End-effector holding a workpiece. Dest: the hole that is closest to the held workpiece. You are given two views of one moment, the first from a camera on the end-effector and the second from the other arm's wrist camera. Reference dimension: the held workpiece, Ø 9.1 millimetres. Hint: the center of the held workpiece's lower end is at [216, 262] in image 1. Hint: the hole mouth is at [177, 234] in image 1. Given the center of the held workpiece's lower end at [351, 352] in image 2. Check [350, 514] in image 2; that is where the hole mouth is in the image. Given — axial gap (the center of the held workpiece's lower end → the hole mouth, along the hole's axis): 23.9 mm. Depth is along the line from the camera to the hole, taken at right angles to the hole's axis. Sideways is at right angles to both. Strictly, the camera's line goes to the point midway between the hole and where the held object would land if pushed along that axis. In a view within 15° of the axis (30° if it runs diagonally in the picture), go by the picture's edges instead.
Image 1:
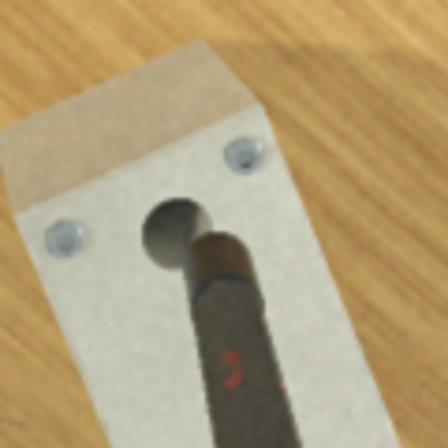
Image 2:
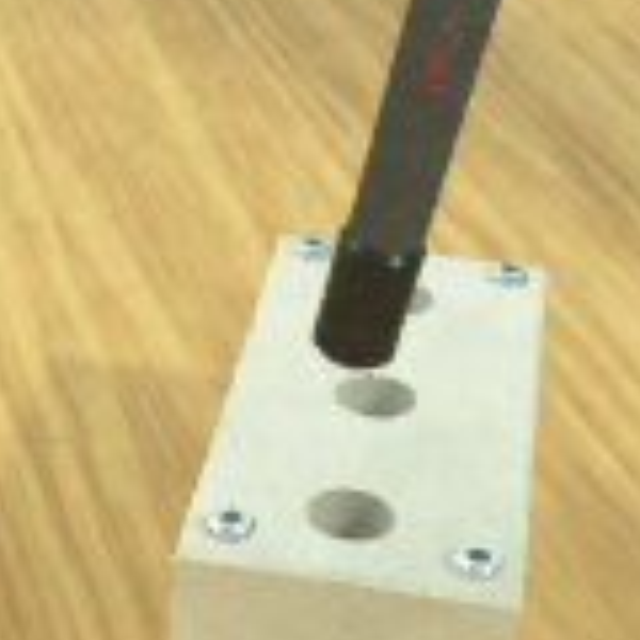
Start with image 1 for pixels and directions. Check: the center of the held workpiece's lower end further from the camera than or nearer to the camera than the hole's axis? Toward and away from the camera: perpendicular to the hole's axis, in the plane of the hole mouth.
Nearer
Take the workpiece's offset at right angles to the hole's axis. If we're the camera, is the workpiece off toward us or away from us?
toward us
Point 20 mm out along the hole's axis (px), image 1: [208, 293]
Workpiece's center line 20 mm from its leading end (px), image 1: [233, 337]
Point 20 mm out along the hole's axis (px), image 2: [372, 363]
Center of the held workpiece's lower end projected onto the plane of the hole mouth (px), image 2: [326, 536]
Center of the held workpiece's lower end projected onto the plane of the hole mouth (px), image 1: [178, 195]
